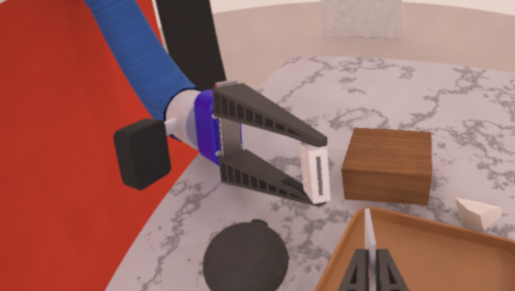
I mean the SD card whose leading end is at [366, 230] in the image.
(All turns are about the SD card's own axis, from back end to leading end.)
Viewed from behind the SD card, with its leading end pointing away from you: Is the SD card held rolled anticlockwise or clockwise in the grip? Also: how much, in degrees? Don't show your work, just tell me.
0 degrees
